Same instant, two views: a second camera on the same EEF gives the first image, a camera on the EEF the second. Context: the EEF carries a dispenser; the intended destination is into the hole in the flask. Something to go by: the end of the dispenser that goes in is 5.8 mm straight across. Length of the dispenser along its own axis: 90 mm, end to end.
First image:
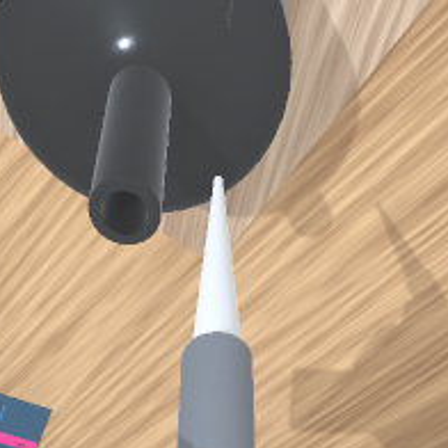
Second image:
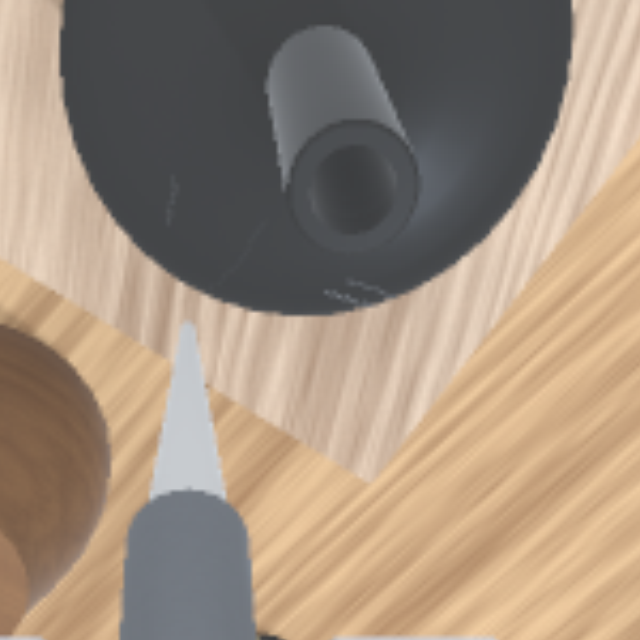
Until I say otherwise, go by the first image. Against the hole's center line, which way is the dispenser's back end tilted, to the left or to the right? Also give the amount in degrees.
0.0°
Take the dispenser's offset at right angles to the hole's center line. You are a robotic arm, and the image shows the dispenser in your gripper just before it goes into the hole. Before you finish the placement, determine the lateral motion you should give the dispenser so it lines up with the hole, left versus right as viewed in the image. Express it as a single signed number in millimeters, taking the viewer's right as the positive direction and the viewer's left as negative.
-13 mm
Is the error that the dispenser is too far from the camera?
No
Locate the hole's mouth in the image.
[124, 213]
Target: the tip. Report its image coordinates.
[218, 180]
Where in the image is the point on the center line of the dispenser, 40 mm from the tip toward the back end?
[216, 372]
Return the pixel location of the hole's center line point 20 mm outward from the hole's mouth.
[113, 293]
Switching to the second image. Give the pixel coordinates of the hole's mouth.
[353, 190]
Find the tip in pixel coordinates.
[187, 328]
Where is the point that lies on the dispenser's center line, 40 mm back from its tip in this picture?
[187, 561]
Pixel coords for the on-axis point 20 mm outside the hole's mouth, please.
[377, 269]
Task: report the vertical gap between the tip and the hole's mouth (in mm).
6 mm
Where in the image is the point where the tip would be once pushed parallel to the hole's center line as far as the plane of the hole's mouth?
[187, 302]
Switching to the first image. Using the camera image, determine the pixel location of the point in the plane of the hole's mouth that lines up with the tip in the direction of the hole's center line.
[218, 156]
